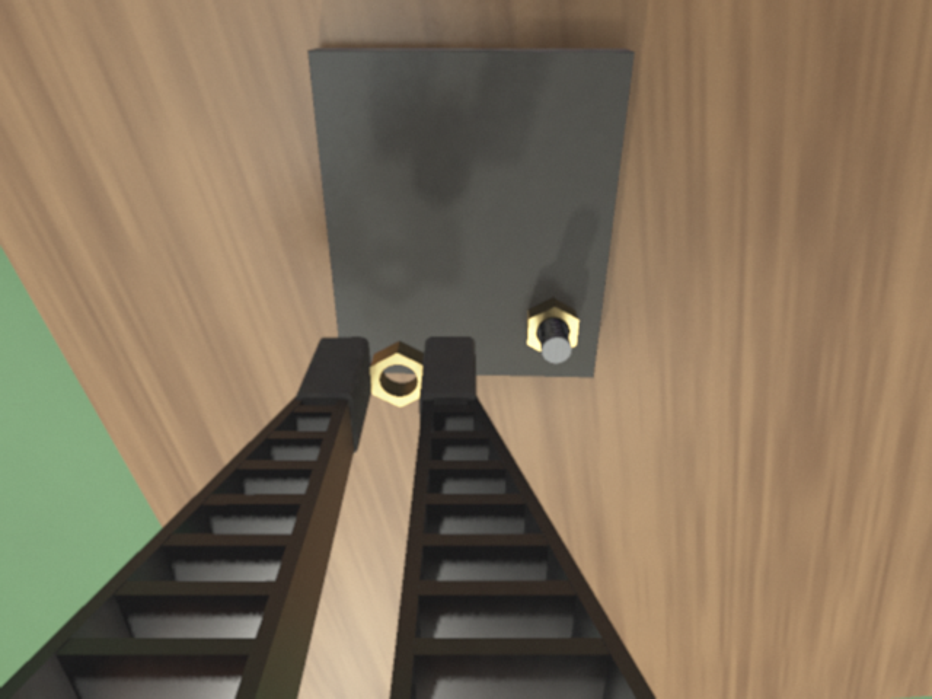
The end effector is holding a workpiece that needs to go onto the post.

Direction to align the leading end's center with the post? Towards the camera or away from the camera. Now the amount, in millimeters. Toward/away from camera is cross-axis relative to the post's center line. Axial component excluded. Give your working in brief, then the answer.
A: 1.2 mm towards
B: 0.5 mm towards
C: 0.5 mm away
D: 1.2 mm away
Leading end at (401, 366), post at (556, 350)
Gap along the axis ≈ 5.0 mm
Pushed straight on, it lands at (404, 352)
Its miss has a component of 5.3 px away from the camera
Scale that way ≈ 4.6 px/mm
Offset = 5.3 / 4.6 = 1.2 mm
Answer: A

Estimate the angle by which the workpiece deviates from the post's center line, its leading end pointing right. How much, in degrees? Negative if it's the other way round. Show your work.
Leading end at (401, 366)
10 mm back along its center line: (396, 396)
If it were straight, that would be at (394, 396)
The difference has a component of 2.0 px right
At about 5.87 px/mm, that's 2.0 / 5.87 = 0.3 mm
Its rear end leans asin(0.3 / 10) = 2° that way, so its leading end points left
Answer: -2

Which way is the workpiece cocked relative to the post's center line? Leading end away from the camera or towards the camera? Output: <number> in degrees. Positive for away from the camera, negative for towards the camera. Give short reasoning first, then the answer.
If it were straight, the workpiece would be seen about 32° from end-on
It's seen about 31° from end-on
Its rear end leans 32 - 31 = 1° towards the camera, so its leading end points away from the camera
Answer: 1

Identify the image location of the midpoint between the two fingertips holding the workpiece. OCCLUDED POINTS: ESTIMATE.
(398, 363)

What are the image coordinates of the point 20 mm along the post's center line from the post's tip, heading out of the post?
(568, 411)

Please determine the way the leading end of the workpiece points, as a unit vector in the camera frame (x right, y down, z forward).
[0.00, -0.49, 0.87]

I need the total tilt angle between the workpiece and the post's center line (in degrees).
2°

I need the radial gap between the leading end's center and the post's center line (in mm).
28.9 mm
